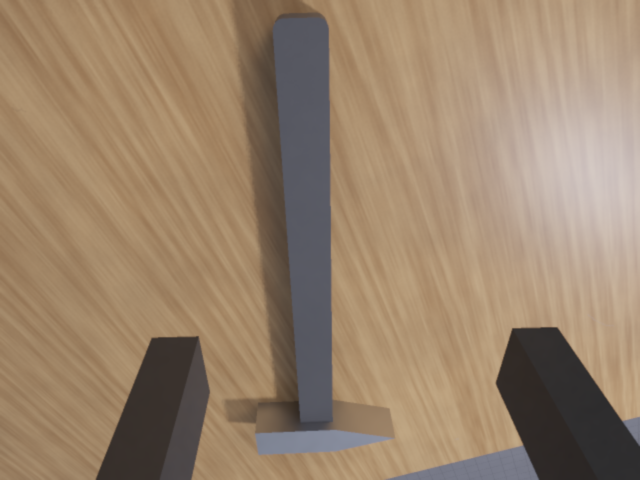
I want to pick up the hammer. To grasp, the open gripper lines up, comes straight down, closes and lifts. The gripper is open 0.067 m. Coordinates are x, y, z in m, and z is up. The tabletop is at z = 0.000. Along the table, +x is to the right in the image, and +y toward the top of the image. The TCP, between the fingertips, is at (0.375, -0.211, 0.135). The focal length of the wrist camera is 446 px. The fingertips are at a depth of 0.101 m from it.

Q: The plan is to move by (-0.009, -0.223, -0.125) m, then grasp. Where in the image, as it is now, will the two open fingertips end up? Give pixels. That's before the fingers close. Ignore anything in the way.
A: (266, 444) and (358, 441)

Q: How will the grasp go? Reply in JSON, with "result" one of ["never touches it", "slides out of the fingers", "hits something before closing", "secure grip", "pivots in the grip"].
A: {"result": "never touches it"}
